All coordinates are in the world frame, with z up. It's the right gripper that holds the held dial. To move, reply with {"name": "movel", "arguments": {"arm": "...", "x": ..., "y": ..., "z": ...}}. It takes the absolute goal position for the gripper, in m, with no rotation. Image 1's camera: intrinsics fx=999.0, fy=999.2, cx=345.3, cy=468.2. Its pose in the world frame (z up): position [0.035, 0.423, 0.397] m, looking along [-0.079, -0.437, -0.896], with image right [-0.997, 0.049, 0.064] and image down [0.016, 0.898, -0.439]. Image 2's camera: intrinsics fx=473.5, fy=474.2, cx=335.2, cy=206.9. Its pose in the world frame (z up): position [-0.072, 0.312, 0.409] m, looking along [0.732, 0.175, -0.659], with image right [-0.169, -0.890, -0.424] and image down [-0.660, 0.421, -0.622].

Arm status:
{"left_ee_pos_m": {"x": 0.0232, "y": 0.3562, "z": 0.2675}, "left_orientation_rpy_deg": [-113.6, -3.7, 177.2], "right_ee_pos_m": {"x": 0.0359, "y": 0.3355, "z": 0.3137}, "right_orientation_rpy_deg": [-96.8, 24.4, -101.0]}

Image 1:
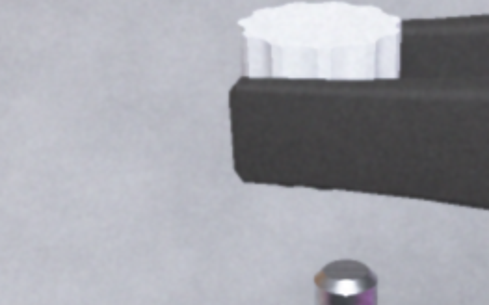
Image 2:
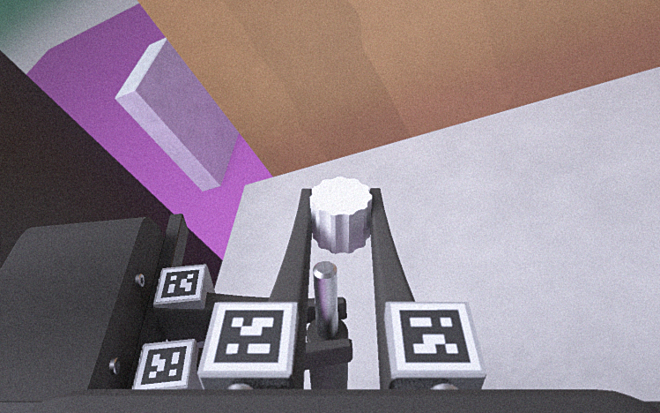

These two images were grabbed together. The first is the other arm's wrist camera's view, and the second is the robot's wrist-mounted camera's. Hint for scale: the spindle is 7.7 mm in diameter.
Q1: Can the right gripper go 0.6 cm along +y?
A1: {"name": "movel", "arguments": {"arm": "right", "x": 0.0359, "y": 0.3415, "z": 0.3137}}
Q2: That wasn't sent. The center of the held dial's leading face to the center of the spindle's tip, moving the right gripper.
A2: {"name": "movel", "arguments": {"arm": "right", "x": 0.0331, "y": 0.3454, "z": 0.3059}}
